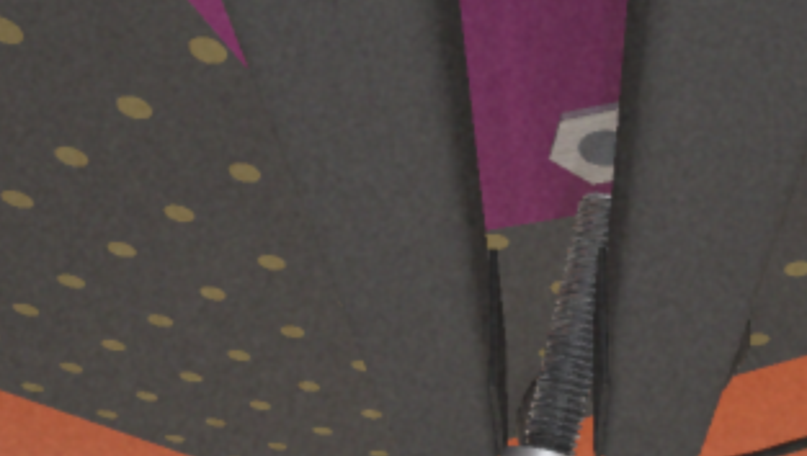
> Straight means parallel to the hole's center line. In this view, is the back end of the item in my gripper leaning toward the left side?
Yes
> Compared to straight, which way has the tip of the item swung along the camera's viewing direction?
Toward the camera
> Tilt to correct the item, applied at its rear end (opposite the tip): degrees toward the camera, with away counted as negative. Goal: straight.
10°
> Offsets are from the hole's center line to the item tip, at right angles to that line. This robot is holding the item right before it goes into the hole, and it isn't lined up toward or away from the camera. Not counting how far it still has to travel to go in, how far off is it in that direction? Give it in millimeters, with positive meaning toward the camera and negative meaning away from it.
+7 mm
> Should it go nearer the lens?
No
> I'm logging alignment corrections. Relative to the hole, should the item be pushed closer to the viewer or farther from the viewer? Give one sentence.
It should be pushed farther from the viewer.
